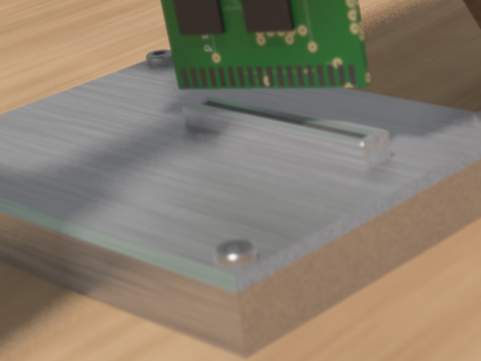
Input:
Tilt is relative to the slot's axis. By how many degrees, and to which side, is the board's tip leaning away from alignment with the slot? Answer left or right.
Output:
3 degrees, right
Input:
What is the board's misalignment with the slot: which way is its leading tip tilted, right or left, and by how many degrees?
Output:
Right, 3 degrees
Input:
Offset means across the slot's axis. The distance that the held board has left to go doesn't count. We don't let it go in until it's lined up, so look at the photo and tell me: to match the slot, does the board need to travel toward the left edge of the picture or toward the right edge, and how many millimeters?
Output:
Toward the right edge, 1.0 mm
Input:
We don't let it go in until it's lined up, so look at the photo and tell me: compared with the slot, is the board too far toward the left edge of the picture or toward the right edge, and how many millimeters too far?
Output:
Toward the left edge, 1.0 mm
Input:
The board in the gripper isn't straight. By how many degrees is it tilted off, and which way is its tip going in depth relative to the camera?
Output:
4°, tip toward the camera
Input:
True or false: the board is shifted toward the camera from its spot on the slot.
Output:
True
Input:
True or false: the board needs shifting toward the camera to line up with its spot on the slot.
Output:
False
